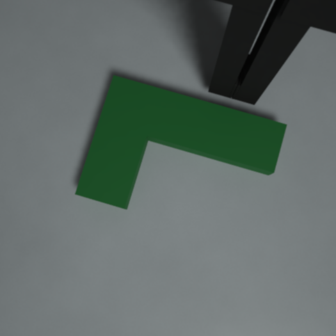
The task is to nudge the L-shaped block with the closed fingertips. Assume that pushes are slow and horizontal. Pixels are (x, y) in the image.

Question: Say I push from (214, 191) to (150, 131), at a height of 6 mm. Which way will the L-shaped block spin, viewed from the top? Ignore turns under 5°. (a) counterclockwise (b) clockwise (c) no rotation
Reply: c
